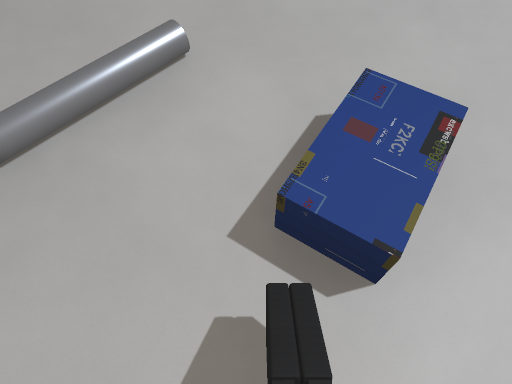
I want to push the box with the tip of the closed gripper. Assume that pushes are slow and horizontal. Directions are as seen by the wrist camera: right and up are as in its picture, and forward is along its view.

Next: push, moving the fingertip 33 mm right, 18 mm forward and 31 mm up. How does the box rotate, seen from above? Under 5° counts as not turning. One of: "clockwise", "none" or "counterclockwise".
counterclockwise
